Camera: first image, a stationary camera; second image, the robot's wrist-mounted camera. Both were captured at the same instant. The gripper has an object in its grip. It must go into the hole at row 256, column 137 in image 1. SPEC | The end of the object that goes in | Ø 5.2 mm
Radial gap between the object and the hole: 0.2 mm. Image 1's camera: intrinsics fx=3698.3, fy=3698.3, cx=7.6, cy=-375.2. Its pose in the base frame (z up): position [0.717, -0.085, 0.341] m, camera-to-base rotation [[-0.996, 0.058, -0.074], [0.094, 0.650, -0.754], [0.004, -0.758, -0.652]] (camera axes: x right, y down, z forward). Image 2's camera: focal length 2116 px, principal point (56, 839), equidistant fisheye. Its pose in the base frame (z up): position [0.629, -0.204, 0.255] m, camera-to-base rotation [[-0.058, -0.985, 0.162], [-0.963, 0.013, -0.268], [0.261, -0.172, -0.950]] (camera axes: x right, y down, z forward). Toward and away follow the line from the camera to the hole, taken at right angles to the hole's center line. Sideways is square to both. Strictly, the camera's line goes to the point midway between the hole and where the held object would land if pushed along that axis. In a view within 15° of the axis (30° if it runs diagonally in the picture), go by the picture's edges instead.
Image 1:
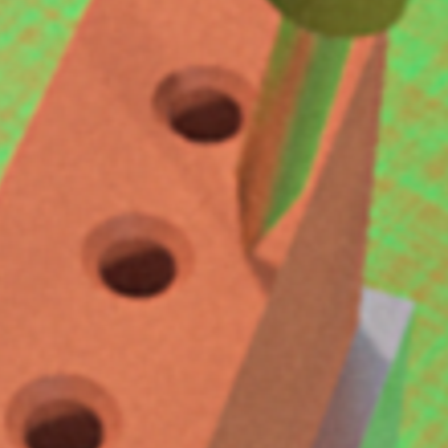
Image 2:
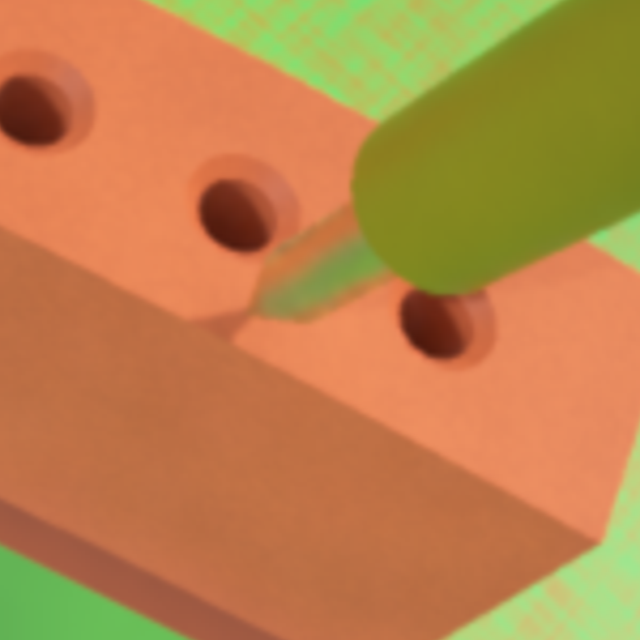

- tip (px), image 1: (247, 250)
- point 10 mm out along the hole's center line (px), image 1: (141, 162)
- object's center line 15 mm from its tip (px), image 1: (294, 101)
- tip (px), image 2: (250, 312)
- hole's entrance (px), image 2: (243, 207)
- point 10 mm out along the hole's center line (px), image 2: (298, 137)
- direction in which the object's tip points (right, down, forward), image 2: [-0.30, 0.00, 0.95]
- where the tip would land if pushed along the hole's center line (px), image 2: (249, 313)
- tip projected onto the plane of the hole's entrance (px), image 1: (247, 252)
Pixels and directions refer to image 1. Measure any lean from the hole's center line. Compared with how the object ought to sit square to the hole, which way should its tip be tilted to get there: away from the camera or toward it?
Away from the camera
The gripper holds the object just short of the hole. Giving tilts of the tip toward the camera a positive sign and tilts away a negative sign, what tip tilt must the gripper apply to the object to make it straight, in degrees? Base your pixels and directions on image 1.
-4°
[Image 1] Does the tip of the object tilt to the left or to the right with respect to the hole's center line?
left
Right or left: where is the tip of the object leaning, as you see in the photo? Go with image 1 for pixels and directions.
left
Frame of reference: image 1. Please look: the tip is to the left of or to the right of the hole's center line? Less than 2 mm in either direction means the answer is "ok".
right
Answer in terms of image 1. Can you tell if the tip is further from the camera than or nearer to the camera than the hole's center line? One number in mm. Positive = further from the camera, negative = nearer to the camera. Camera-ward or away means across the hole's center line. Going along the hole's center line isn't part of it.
1
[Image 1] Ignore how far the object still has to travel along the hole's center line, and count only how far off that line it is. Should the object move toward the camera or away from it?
toward
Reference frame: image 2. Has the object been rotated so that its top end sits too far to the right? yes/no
yes
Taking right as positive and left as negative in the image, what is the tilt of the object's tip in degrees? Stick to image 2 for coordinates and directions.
-8°
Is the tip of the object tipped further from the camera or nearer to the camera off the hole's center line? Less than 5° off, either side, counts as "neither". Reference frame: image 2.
further
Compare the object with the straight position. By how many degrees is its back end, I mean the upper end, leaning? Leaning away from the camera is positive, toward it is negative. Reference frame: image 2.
-7°
